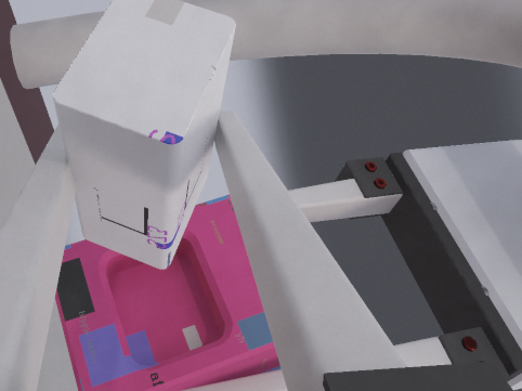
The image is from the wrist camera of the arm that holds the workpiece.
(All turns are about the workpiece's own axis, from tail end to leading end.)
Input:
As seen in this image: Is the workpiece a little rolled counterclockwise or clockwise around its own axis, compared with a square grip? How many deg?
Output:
25° clockwise

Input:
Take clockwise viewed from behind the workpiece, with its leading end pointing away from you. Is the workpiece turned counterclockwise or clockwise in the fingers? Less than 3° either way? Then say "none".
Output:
Clockwise

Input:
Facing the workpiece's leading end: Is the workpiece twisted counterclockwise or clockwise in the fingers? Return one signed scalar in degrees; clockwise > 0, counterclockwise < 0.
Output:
-25
